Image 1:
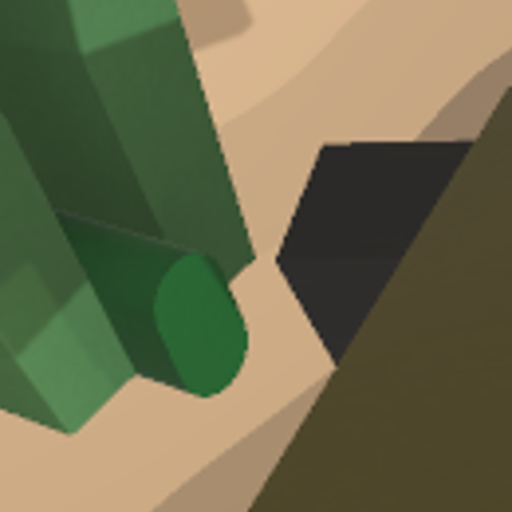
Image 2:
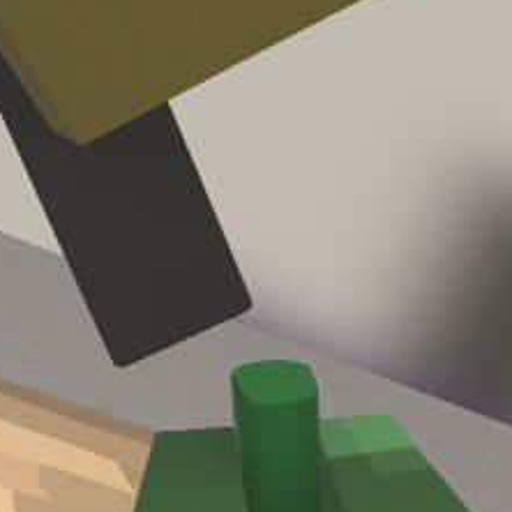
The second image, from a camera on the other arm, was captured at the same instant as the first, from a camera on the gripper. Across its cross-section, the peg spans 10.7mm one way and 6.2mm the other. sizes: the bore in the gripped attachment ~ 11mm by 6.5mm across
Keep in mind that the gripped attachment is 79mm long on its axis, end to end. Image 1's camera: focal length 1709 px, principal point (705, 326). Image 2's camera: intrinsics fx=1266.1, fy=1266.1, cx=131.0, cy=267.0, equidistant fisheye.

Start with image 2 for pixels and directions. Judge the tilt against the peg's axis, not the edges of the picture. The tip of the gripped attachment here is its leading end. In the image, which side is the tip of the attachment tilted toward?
Right
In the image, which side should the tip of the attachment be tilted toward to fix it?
Left
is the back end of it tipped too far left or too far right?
left
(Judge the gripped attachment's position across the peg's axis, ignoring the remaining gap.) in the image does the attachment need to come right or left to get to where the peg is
right
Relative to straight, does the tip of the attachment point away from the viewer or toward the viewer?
away
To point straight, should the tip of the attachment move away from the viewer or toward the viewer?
toward
